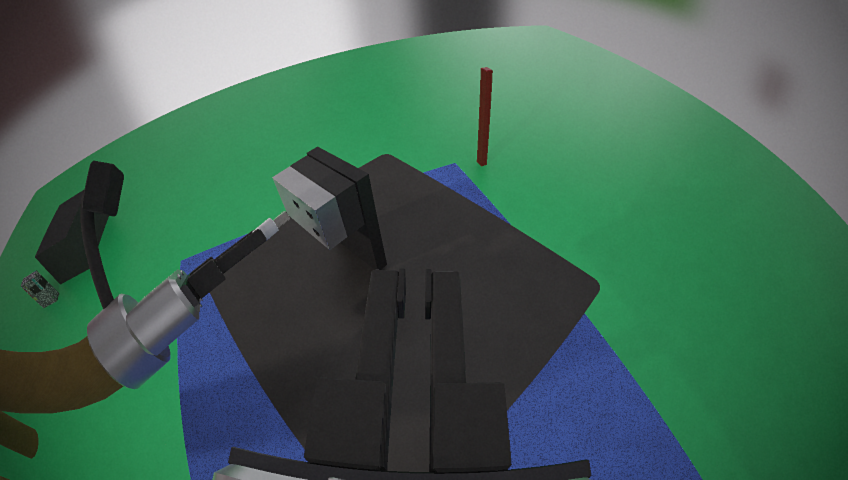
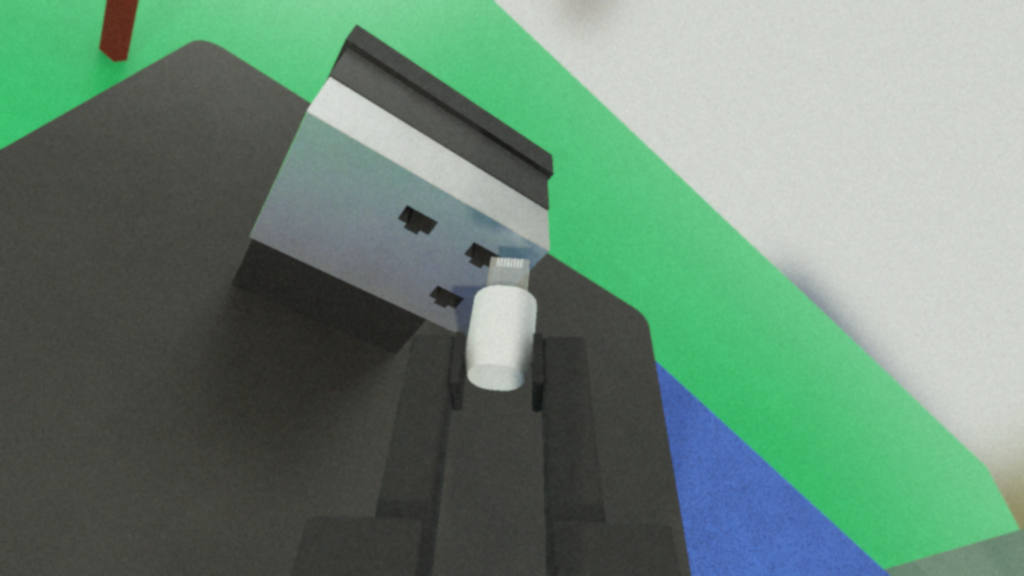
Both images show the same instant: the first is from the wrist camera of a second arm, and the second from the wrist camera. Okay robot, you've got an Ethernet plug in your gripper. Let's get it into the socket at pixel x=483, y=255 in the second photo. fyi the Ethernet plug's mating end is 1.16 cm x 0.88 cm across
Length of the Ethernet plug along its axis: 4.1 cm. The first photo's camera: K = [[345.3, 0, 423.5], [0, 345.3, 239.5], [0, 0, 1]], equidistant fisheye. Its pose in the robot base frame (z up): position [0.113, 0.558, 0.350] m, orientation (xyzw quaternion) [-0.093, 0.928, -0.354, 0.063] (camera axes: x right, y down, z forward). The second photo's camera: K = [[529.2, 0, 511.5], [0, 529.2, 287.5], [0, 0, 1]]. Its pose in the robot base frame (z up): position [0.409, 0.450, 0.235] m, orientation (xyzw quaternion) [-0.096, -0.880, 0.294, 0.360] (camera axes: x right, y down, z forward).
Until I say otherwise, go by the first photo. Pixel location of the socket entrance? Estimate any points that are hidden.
[309, 214]

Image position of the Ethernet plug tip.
[286, 213]

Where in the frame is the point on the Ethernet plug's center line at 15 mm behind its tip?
[274, 223]

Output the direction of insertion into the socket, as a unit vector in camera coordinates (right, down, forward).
[0.66, -0.58, 0.48]

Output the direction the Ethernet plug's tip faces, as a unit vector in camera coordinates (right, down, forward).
[0.67, -0.63, 0.39]

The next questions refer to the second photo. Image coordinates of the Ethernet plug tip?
[510, 265]

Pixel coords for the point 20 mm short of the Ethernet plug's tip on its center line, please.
[503, 315]

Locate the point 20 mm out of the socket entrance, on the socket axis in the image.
[479, 294]

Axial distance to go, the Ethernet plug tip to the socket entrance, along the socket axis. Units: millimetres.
21.7 mm

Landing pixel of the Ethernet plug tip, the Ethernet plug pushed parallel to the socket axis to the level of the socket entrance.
[511, 223]

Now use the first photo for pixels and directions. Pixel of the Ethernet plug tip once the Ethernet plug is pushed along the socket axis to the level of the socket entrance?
[304, 201]

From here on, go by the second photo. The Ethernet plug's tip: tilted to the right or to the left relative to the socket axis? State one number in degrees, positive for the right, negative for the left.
4

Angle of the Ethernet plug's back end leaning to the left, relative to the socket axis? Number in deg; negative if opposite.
4

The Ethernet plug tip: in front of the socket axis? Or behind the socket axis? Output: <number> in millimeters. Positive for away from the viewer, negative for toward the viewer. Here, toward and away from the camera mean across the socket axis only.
-15.0

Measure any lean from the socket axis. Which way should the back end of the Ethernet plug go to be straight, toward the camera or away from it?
Toward the camera, by 4°.

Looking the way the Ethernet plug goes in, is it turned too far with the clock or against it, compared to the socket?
Against it

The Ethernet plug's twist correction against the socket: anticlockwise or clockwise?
The twist correction is clockwise.

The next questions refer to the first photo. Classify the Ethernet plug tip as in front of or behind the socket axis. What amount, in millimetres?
11.4 mm in front

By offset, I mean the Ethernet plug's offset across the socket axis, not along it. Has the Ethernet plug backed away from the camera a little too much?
No
